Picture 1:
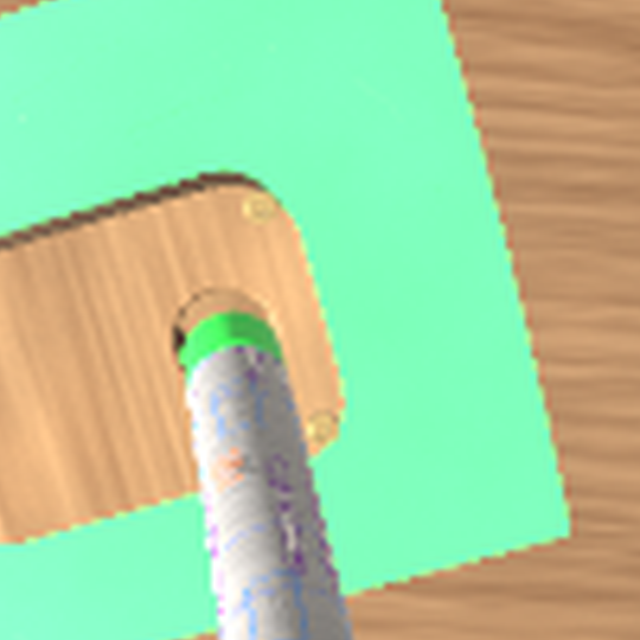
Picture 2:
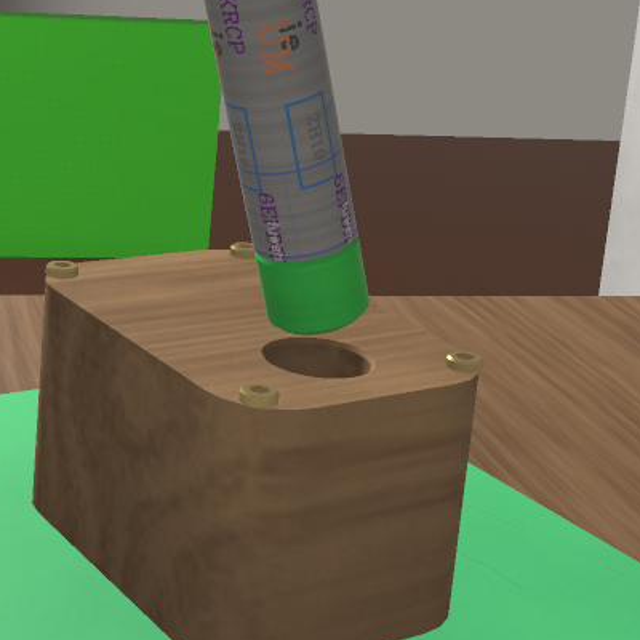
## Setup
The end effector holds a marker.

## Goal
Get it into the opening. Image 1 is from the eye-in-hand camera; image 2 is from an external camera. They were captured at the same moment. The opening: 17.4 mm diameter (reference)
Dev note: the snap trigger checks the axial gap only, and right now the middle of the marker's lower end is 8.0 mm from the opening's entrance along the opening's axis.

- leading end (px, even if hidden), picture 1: (231, 352)
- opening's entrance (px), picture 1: (226, 339)
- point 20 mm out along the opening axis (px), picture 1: (230, 359)
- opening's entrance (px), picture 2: (318, 357)
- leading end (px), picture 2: (319, 312)
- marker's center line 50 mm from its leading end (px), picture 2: (264, 23)
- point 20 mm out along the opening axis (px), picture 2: (330, 240)
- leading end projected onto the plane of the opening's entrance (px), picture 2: (314, 358)
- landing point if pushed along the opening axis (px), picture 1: (230, 344)
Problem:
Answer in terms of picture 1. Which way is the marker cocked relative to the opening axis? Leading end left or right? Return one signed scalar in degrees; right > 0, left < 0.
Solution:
-4
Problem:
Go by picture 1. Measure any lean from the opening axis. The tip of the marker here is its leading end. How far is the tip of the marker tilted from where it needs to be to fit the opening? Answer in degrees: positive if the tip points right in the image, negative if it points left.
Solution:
-4°
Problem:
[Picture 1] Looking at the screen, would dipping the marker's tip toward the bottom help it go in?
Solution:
Yes
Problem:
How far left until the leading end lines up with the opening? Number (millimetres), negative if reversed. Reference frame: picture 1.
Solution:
0.7
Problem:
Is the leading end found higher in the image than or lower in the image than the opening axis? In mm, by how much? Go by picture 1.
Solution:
lower, 1.0 mm
